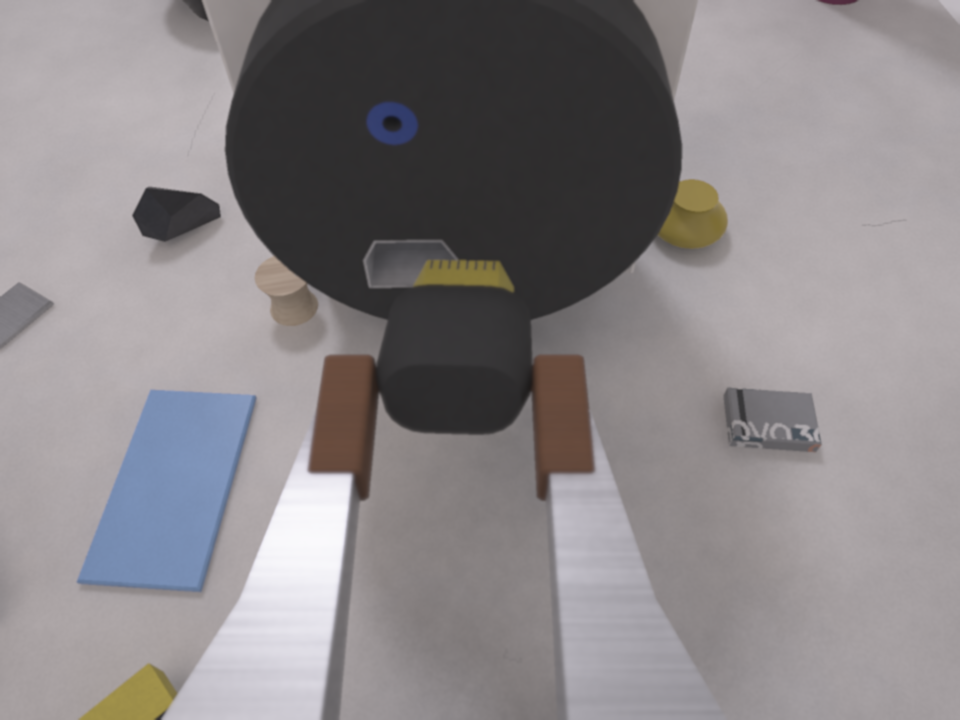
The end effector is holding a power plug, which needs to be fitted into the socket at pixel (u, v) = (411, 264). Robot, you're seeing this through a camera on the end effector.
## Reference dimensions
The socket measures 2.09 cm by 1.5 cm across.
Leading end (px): [463, 291]
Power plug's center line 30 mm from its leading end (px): [454, 379]
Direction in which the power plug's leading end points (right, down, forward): [0.04, -0.59, 0.81]
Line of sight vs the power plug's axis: 31°
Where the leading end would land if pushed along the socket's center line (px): [464, 231]
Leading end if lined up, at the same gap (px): [407, 323]
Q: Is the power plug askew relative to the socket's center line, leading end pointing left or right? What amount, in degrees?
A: Right, 4°
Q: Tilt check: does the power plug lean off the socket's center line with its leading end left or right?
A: Right
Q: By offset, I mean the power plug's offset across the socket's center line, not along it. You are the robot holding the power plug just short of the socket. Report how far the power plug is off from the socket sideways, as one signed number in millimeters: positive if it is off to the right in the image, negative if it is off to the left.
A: +11.7 mm
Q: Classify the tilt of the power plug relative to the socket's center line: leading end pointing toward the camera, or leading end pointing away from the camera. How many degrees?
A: Away, 19°
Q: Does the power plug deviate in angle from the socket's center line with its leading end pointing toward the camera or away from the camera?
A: Away
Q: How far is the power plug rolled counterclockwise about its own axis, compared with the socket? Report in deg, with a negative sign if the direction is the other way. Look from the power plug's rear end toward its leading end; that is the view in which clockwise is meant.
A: -1
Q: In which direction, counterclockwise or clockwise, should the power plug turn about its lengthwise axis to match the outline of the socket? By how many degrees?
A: Counterclockwise, 1°
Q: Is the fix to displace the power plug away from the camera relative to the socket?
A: Yes
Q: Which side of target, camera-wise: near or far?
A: Near.
